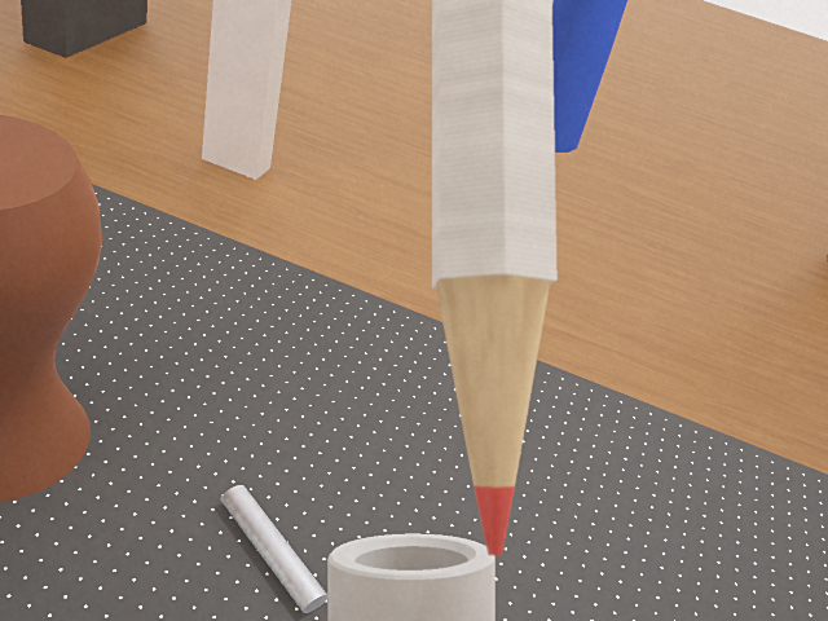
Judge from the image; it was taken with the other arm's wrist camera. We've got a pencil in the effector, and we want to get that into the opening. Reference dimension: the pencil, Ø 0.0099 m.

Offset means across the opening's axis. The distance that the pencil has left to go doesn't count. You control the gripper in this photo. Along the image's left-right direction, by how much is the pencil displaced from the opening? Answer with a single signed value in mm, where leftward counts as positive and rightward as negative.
-8 mm
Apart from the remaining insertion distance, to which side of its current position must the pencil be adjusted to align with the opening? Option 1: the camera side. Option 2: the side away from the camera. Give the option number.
2
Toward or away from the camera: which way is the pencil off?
Toward the camera
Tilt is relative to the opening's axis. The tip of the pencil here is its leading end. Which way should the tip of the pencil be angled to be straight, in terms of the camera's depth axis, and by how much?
Away from the camera, 5.8°
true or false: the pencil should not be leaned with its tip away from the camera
false
